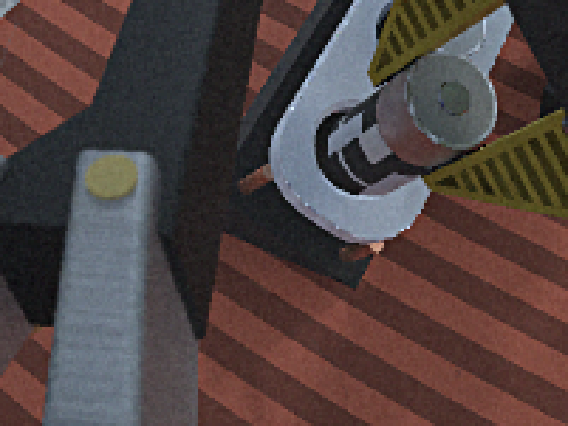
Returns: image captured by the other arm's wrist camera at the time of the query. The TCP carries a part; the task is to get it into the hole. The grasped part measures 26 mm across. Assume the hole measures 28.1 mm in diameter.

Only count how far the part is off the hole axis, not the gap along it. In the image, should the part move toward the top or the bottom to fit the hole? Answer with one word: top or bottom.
top

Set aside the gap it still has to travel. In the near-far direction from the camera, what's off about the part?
It's too near the camera.

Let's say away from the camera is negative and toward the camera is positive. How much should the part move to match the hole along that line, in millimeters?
-7 mm

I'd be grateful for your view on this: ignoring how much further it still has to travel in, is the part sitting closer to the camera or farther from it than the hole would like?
closer

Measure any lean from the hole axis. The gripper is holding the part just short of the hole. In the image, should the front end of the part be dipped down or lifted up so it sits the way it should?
up

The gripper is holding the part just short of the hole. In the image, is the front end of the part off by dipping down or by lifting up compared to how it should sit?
down

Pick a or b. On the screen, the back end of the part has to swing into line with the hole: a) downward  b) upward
a
